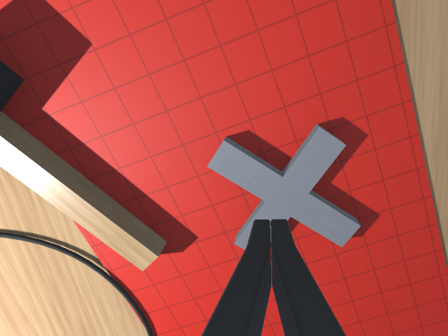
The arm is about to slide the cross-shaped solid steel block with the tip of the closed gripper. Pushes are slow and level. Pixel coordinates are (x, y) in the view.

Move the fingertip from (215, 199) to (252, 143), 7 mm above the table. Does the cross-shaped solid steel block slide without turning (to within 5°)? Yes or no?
No
